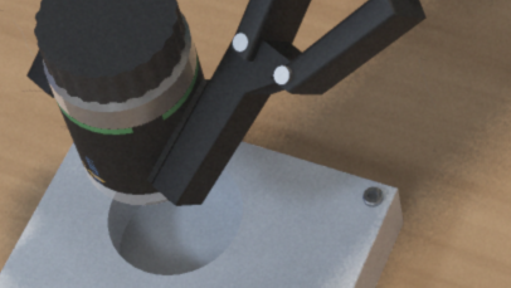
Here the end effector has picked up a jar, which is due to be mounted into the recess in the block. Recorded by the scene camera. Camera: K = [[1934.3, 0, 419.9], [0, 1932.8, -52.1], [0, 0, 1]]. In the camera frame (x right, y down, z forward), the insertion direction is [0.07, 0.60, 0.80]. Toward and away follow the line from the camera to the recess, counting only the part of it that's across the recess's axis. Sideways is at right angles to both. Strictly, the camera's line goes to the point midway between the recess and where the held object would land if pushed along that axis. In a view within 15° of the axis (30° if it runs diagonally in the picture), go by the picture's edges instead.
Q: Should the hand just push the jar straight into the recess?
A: Yes. It's lined up and straight, so slide it straight in.

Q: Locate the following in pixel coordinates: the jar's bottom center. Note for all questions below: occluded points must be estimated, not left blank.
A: (152, 148)

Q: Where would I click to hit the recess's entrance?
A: (175, 214)

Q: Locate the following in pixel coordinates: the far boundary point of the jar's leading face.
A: (135, 100)

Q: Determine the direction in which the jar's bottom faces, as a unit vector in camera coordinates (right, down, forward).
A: [0.07, 0.60, 0.80]

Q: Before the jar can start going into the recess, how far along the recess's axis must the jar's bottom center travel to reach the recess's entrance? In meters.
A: 0.037 m

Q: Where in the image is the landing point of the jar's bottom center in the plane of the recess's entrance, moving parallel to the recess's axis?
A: (176, 214)

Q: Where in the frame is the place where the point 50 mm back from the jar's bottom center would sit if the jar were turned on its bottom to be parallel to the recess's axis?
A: (116, 46)

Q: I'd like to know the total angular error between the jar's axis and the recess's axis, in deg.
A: 0.0°
